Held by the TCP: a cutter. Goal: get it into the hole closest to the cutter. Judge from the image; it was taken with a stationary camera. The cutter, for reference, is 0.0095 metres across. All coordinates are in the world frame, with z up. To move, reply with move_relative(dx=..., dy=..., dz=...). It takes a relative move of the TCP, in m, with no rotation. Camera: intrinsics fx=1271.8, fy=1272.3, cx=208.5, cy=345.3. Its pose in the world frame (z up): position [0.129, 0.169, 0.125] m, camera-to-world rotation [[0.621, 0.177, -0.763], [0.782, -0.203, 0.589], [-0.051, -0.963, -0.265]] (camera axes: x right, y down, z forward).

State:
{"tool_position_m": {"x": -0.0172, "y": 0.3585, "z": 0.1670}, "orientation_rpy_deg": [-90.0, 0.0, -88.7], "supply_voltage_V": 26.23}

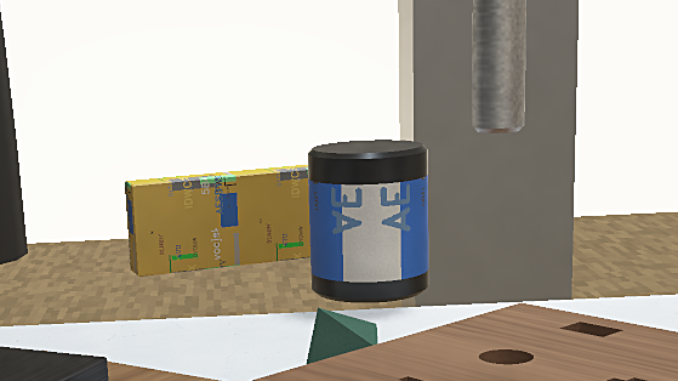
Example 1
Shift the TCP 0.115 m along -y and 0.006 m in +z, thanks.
move_relative(dx=0.0000, dy=-0.1150, dz=0.0060)

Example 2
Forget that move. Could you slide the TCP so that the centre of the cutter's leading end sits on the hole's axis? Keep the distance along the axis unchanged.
move_relative(dx=0.0025, dy=0.0000, dz=0.0000)

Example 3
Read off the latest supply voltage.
26.23 V
